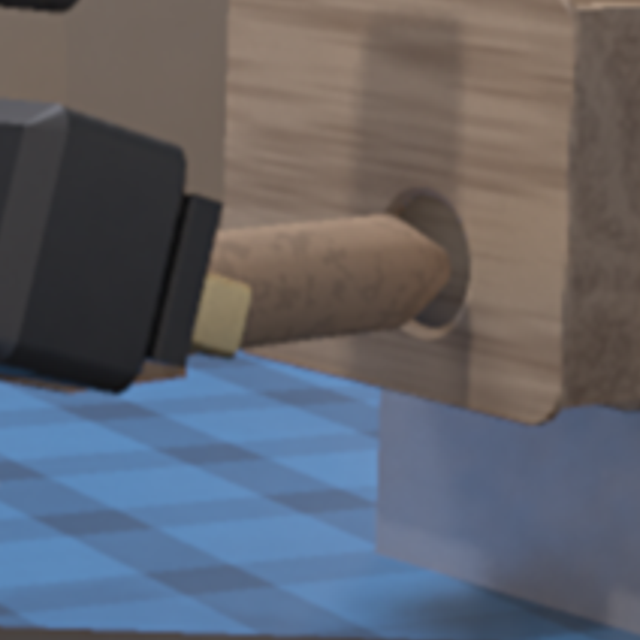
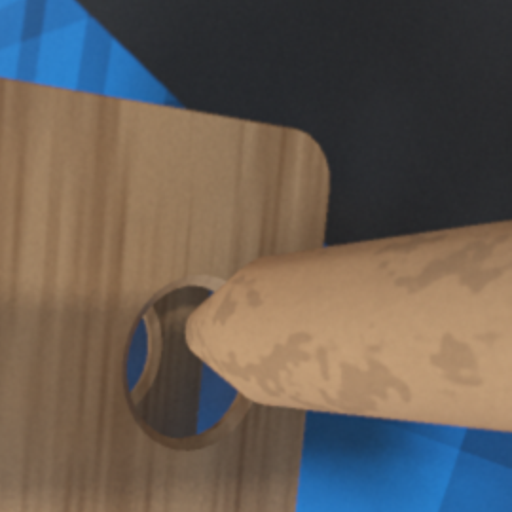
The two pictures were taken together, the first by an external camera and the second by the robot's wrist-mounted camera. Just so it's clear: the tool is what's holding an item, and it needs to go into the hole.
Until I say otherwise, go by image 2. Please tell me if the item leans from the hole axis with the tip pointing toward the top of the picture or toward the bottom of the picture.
down

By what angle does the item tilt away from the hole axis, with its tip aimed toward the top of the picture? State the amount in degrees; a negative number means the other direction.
-5

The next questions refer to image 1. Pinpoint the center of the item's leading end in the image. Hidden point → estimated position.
(435, 267)

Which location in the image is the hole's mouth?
(422, 263)

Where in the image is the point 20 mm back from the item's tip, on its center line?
(347, 277)

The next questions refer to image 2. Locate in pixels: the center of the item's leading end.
(205, 331)

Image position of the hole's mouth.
(196, 363)

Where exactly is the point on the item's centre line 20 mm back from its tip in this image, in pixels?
(341, 329)

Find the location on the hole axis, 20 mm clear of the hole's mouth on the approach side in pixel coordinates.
(325, 383)

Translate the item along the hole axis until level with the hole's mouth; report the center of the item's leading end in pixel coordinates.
(198, 331)

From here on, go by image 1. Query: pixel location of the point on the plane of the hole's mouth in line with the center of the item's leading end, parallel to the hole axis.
(441, 266)

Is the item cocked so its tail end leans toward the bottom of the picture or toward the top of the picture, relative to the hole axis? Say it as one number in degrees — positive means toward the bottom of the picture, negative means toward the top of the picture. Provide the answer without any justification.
1
